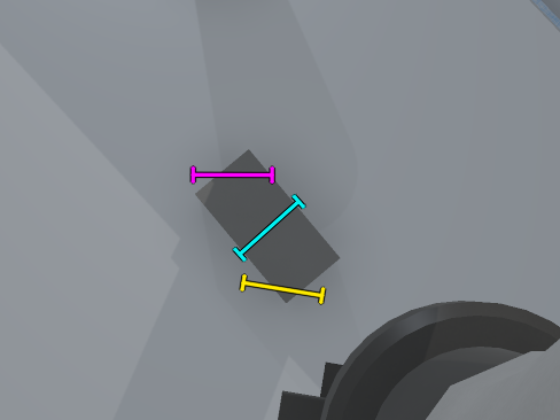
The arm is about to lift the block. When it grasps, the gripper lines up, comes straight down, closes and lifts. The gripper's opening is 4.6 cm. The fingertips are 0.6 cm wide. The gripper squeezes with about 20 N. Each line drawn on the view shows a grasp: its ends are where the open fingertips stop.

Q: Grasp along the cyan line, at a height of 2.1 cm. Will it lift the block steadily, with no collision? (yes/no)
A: yes
